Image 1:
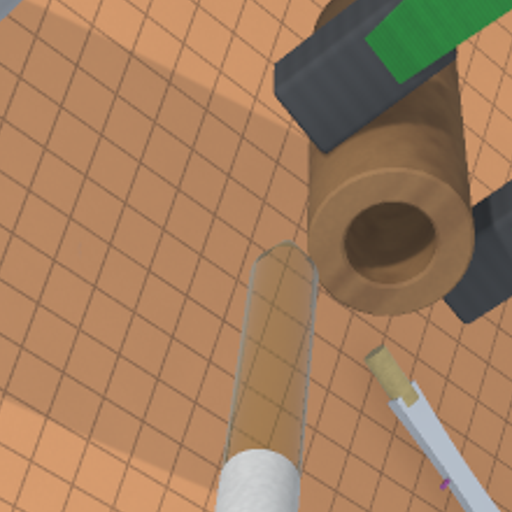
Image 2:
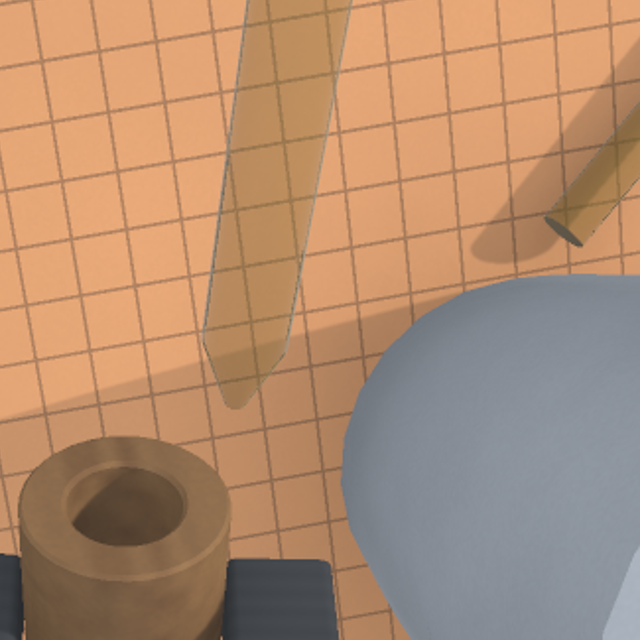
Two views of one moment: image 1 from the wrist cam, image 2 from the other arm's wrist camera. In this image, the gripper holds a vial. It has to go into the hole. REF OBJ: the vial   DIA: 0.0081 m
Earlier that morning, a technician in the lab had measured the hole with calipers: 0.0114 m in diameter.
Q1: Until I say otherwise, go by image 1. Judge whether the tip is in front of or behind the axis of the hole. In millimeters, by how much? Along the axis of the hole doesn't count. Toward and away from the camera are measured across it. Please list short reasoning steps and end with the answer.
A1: Image 1: tip at (287, 247), hole at (390, 245)
Image 2: tip at (234, 403), hole at (124, 502)
Let g be the gap along the axis, d the offset away from image 1's camera, and s the offset to the right in image 1
s ≈ -12.5 mm
In image 1 it looks -0.7 mm out along the axis: 0.52 g + 0.85 d + 0.05 s = -0.7
In image 2 it looks 9.7 mm out along the axis: 0.74 g + 0.4 d - 0.54 s = 9.7
Solving: g = 6.0 mm, d = -3.8 mm
Final answer: 3.8 mm in front
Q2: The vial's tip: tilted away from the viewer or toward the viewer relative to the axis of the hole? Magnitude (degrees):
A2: 3° away
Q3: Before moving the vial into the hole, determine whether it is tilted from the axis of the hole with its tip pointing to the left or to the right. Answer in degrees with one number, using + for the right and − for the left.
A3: 2
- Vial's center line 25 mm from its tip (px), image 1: (274, 359)
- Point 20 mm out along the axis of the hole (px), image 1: (394, 338)
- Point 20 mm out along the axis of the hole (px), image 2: (126, 331)
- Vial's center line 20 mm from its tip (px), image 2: (264, 221)
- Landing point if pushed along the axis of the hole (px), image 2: (230, 450)
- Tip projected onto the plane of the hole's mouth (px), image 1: (288, 220)
